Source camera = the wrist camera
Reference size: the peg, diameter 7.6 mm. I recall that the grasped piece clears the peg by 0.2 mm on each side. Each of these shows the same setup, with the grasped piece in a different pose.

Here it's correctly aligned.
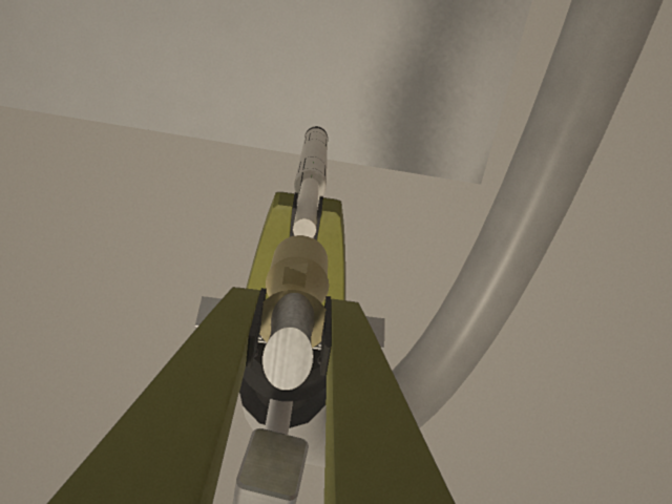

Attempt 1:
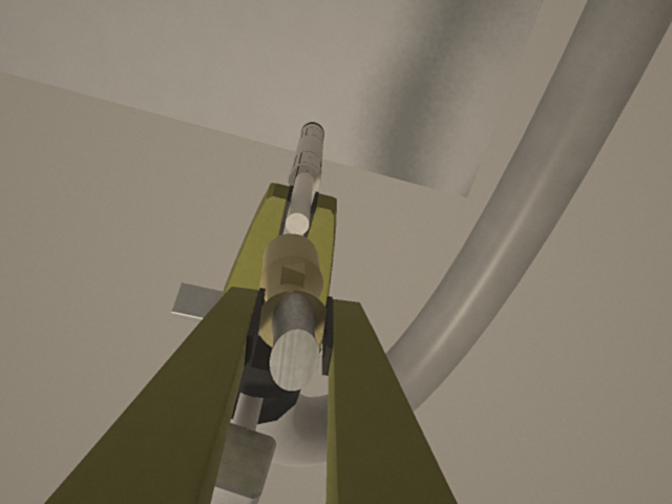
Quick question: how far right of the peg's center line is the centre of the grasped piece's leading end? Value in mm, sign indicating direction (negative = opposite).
-0.2

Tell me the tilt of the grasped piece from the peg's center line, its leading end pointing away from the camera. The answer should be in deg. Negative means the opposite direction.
-0.4

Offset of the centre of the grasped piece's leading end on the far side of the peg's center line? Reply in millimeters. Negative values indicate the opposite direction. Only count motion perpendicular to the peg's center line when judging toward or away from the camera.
2.5
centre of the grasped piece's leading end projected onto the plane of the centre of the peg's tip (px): (295, 231)
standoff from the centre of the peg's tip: 22.0 mm

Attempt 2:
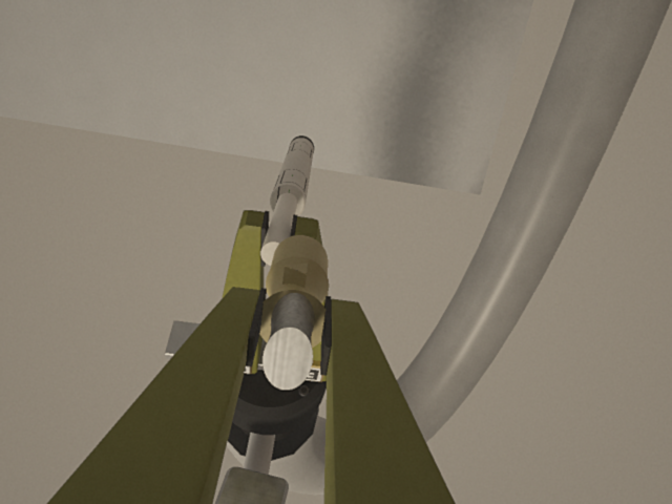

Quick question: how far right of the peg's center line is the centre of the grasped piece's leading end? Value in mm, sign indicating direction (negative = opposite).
8.0

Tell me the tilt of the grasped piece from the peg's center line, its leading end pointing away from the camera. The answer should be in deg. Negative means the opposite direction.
-0.9
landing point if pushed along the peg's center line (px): (300, 258)
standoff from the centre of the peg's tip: 1.5 mm

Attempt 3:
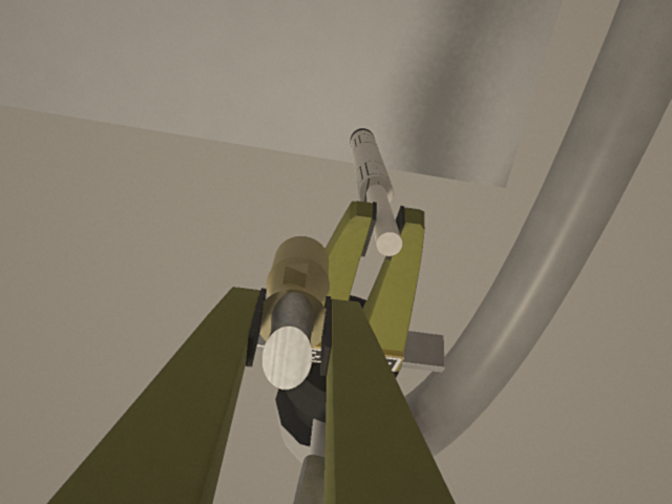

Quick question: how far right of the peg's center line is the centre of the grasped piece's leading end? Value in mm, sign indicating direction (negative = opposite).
-26.1

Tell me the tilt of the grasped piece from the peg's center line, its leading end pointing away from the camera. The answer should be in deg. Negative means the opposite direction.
0.3

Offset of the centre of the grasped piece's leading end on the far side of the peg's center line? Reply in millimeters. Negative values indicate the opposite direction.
1.7
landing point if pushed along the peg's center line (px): (302, 254)
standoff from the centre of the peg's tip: 4.8 mm
